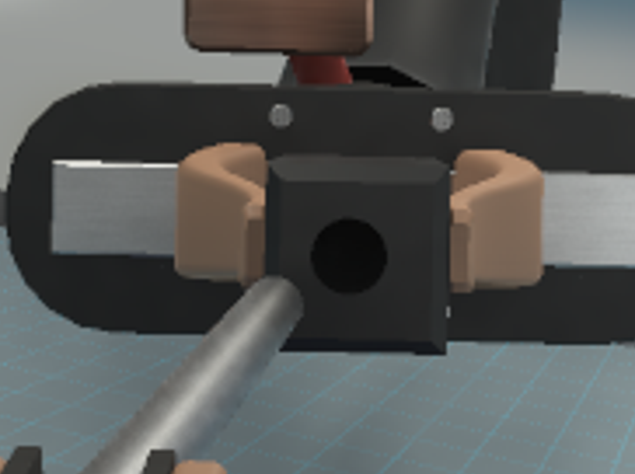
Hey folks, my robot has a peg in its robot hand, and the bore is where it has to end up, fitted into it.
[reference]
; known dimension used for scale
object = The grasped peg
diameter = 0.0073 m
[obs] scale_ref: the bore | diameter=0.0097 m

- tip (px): [274, 304]
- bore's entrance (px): [349, 256]
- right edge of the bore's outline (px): [387, 256]
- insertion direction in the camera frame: [0.01, 0.03, 1.00]
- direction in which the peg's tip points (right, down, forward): [0.14, -0.07, 0.99]
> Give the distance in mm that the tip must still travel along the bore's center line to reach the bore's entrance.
Unclear when looking along the axis: about 0 to 9 mm. A look from the side would help.
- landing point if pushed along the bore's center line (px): [276, 301]
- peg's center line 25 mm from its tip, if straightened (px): [255, 342]
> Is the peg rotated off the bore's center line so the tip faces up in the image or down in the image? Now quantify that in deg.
up, 6°
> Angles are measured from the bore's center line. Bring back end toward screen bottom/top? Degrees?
Toward screen top, 6°
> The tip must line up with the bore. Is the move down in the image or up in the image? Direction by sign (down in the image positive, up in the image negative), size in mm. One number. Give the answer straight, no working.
-6
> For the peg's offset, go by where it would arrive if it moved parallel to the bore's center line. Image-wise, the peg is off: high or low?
Low
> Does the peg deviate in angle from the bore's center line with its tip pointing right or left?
right
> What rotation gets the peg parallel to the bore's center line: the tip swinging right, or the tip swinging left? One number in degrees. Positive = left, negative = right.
+7
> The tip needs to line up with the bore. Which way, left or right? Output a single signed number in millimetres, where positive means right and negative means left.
+9
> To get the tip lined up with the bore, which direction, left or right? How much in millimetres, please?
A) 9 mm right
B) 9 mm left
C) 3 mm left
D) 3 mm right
A
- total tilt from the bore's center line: 9°
